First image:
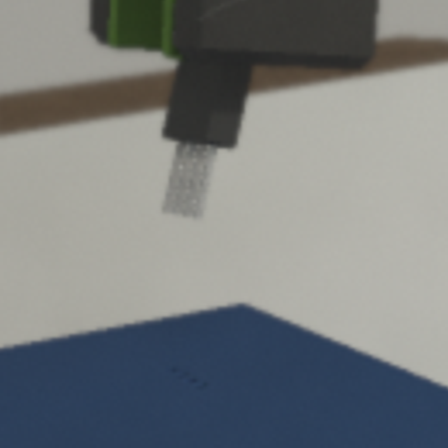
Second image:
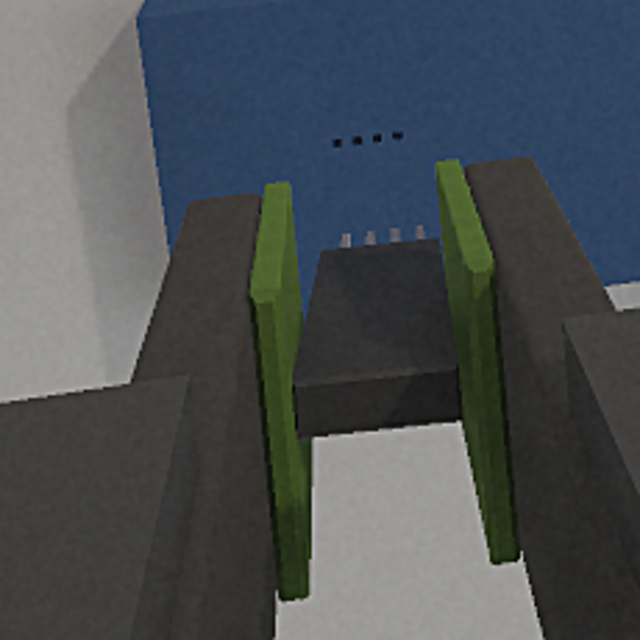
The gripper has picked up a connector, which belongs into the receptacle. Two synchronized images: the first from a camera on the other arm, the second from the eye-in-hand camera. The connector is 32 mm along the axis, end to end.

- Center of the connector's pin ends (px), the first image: (181, 216)
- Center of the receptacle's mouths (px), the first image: (187, 377)
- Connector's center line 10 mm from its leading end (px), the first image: (201, 123)
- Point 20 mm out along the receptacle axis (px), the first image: (174, 194)
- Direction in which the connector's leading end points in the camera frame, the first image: [-0.20, 0.98, -0.07]
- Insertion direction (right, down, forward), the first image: [0.04, 0.98, 0.18]
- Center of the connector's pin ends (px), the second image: (383, 233)
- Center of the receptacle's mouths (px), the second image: (367, 140)
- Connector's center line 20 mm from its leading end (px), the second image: (380, 322)
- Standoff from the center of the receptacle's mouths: 18 mm
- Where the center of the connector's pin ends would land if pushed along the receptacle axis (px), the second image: (371, 137)
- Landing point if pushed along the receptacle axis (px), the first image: (192, 377)

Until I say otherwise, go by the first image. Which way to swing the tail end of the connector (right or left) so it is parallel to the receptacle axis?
Left

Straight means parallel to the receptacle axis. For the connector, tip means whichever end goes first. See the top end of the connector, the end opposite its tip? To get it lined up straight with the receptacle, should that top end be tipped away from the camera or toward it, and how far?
Toward the camera, 11 degrees.

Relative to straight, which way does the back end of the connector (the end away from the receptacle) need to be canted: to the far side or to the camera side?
Camera side

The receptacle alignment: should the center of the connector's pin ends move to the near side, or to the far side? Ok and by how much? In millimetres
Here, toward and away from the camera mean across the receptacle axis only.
0 mm
